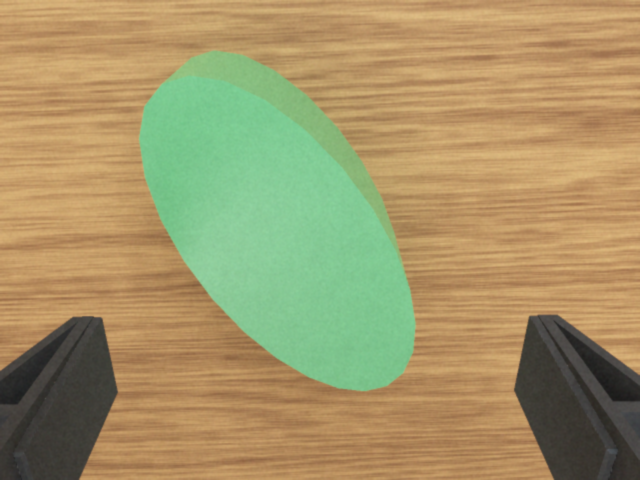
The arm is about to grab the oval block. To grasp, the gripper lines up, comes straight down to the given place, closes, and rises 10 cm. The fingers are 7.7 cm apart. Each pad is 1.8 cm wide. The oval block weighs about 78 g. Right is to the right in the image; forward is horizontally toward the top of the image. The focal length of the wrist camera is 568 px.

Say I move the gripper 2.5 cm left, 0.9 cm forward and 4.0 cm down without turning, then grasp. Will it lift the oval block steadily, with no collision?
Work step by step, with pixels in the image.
Open fingertips: (52, 221) and (370, 220)
Their height above the table: 1.5 cm
Way in: a finger hits the oval block at (378, 218).
Answer: No.

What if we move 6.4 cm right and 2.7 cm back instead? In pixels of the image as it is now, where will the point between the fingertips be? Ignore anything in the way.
(621, 456)
